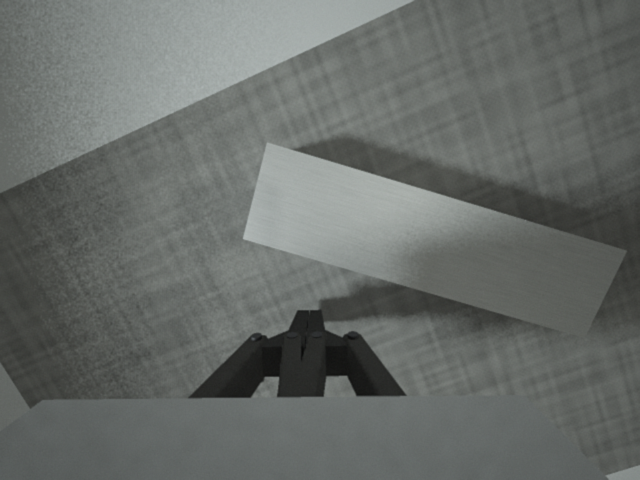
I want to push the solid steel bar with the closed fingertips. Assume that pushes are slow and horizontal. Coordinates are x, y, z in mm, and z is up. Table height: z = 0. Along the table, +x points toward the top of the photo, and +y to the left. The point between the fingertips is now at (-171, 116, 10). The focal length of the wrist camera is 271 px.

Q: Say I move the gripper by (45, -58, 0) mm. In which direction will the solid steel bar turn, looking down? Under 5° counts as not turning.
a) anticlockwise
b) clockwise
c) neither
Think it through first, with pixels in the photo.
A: The push goes from (309, 321) to (422, 239).
In the photo, it goes mostly right.
The center of mass is at (421, 239).
The push's line passes through the center of mass.
Pushing right, through the center of mass, slides it with almost no turn.
Answer: c
